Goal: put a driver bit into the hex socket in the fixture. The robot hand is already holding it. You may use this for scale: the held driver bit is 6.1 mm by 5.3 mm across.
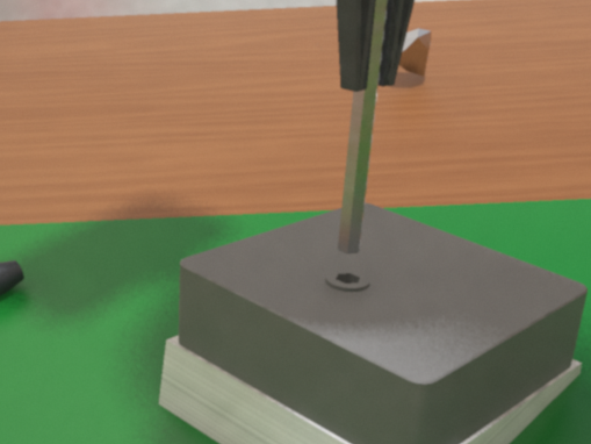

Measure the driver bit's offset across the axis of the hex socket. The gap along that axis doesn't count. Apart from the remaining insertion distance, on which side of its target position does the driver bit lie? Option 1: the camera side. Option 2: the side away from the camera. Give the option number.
2
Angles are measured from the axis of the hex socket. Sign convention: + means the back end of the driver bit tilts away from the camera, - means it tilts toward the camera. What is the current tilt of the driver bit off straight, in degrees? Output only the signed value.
-3
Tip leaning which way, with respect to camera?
Away from the camera.
